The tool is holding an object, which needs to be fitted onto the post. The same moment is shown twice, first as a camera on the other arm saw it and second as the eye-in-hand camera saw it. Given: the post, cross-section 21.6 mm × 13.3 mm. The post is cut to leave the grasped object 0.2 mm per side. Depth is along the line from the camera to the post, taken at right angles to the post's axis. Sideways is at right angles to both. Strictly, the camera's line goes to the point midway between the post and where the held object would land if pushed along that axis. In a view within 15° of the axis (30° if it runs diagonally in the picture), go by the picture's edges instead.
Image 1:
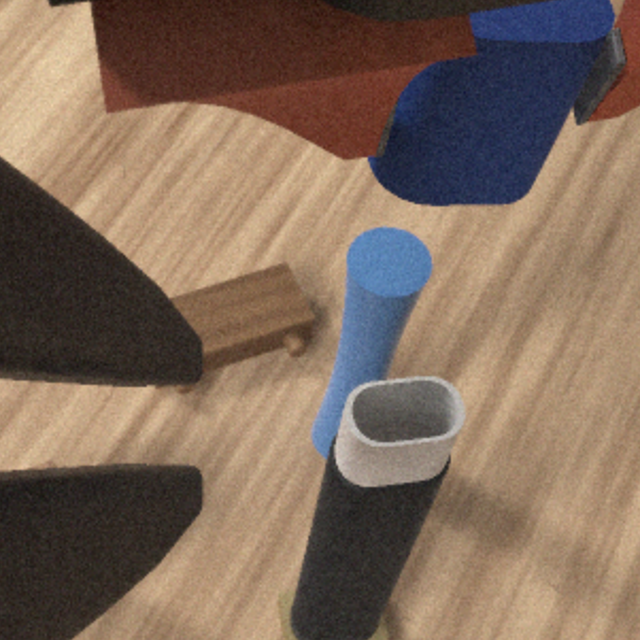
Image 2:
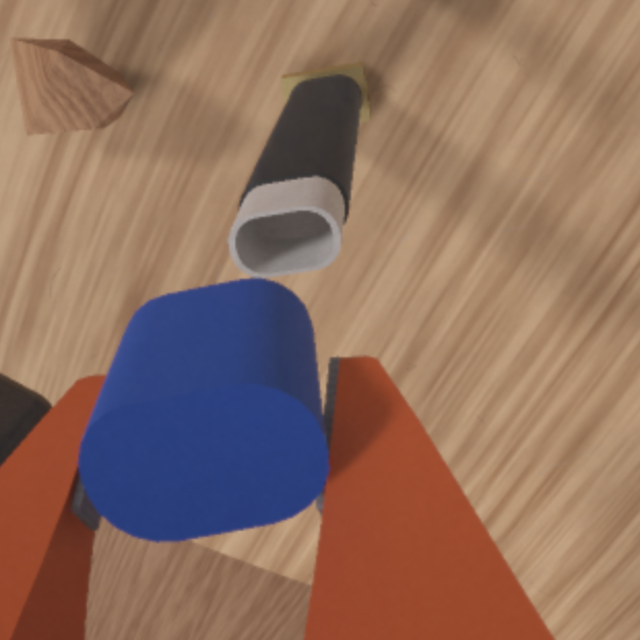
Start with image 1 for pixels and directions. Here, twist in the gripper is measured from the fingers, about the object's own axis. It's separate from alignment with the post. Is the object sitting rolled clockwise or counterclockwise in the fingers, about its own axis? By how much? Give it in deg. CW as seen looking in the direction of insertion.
Counterclockwise, 1.0 deg

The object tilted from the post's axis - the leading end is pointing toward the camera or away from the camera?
Toward

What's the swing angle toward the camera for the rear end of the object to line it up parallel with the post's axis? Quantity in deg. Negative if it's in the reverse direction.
7.5

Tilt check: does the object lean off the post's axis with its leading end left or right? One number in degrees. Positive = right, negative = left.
-4.5

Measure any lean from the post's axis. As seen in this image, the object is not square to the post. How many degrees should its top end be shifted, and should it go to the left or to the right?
4.5 degrees, to the left

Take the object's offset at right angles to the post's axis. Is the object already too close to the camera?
No

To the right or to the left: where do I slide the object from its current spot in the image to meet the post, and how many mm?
To the right, 5 mm

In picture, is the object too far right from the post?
No

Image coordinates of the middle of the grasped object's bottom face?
(450,165)

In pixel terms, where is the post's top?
(405,410)

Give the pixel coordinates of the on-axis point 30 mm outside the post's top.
(436,319)

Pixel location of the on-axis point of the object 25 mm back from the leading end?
(511,18)

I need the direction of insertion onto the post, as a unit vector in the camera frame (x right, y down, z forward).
[-0.03, 0.47, 0.88]

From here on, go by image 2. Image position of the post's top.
(284,242)

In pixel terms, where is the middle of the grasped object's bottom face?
(218,344)

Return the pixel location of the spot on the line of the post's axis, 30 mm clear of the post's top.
(263,319)

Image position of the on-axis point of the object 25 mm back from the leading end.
(203,451)

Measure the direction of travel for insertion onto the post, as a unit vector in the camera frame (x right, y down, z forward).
[-0.13, -0.45, 0.88]

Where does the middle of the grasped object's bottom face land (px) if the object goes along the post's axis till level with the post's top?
(271,193)

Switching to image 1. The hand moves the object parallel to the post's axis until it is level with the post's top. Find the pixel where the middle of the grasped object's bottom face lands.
(391,363)
